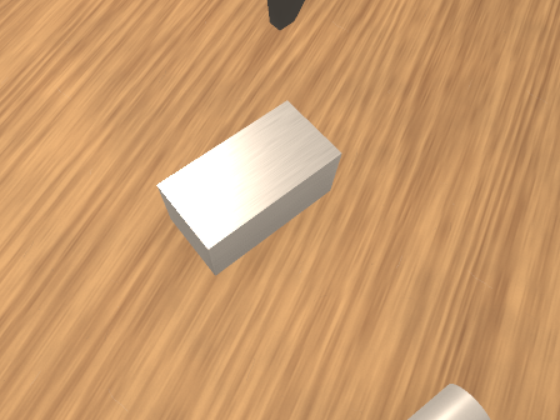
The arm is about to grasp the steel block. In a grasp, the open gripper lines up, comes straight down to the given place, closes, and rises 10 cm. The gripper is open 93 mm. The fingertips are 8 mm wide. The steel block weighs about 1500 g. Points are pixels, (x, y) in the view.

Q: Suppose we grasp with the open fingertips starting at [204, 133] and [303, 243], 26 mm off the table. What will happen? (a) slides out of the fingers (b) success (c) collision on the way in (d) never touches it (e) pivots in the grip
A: b
